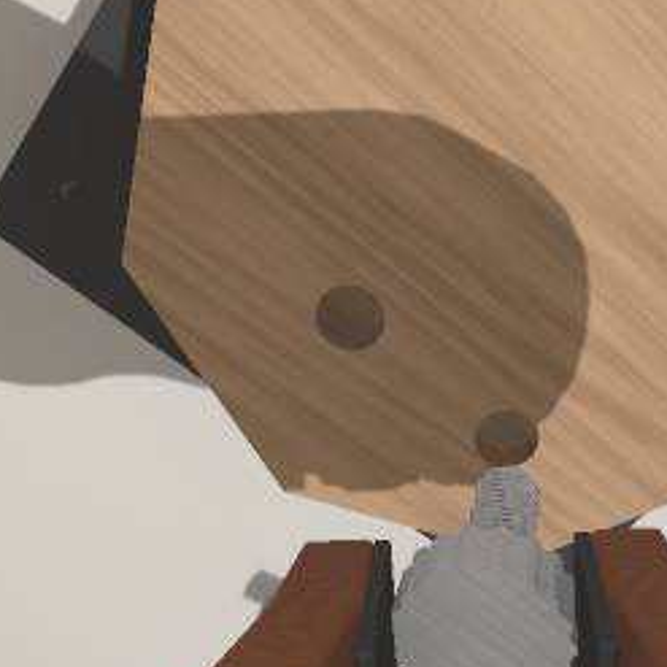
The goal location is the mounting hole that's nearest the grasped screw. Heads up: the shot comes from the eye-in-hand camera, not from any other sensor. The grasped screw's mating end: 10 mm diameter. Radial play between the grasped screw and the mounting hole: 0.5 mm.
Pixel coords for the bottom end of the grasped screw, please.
(508, 493)
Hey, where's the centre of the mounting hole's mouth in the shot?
(506, 439)
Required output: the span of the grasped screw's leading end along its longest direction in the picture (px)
64 px
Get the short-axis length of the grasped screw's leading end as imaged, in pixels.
54 px
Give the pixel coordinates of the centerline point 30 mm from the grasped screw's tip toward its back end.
(487, 612)
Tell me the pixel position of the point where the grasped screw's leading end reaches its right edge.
(540, 494)
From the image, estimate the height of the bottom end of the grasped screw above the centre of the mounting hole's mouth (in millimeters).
25.5 mm
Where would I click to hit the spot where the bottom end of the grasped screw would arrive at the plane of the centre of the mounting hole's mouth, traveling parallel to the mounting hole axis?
(506, 411)
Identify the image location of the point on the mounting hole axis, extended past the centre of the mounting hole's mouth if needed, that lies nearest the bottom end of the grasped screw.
(507, 522)
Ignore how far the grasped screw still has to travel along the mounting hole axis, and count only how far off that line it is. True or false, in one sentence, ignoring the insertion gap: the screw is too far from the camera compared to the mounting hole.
False, it is not too far from the camera.
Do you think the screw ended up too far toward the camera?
Yes
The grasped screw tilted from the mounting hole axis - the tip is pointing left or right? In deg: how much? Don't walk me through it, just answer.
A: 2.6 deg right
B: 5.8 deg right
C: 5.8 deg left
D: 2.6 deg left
B
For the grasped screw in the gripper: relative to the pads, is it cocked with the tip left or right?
right
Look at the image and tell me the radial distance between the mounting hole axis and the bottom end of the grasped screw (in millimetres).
5.3 mm
